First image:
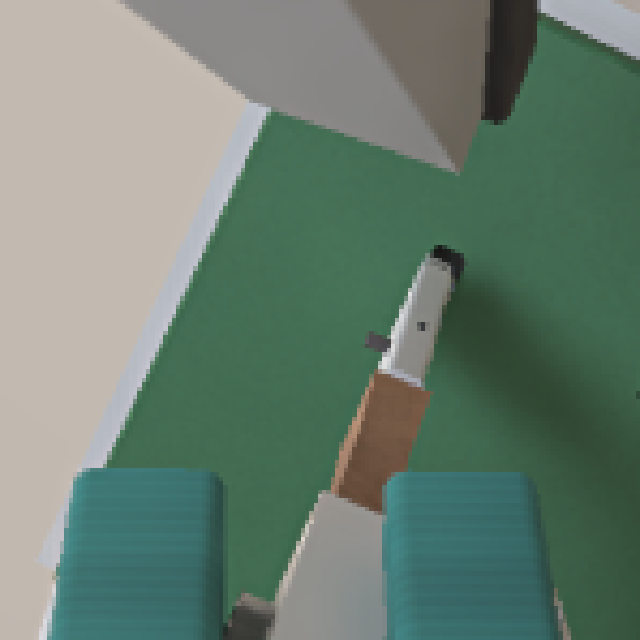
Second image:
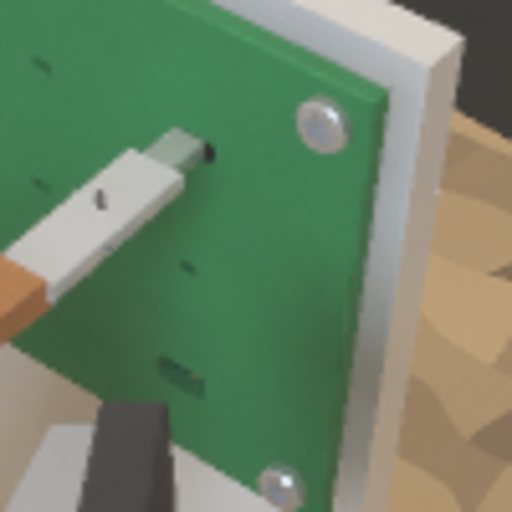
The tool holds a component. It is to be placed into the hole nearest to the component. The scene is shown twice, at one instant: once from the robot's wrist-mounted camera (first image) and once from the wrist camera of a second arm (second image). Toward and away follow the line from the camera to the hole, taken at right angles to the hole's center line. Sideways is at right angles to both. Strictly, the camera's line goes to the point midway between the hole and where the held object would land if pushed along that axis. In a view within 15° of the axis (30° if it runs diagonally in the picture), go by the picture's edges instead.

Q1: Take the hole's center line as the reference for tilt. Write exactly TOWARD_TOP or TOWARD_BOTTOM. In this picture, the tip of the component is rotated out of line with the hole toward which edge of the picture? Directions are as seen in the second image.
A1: TOWARD_TOP
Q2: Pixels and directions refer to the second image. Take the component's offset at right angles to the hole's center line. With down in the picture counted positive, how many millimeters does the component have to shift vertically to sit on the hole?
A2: 1 mm
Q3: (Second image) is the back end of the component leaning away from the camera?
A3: yes
